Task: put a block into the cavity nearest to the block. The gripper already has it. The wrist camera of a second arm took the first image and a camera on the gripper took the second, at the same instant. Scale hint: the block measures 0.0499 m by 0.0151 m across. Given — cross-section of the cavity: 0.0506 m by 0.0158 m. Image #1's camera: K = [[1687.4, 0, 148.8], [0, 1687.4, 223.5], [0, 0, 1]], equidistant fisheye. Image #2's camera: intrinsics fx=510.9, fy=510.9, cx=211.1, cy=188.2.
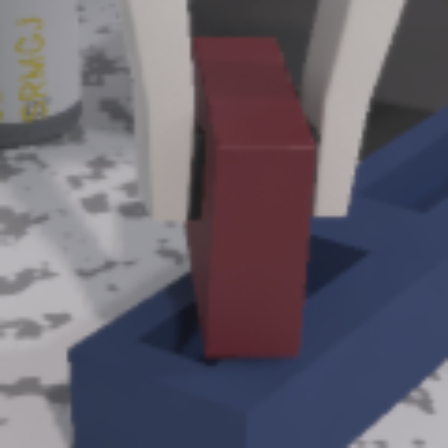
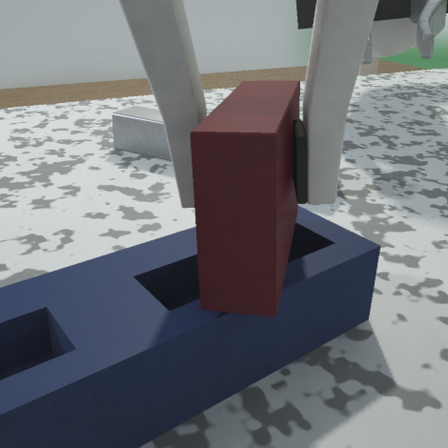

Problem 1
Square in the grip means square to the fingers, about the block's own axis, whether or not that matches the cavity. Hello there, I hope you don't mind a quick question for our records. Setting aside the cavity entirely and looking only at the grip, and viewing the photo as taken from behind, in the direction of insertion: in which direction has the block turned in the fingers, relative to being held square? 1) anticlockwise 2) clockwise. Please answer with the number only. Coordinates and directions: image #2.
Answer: 2

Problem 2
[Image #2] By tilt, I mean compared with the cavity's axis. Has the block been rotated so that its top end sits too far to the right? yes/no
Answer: no

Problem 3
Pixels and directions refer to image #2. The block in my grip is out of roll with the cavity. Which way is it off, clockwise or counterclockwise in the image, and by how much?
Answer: Counterclockwise, by 40°.

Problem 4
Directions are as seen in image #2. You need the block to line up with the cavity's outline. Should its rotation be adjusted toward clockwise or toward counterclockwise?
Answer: It should be adjusted toward clockwise.

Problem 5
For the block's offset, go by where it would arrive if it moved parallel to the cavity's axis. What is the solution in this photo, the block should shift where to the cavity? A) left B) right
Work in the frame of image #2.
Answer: A
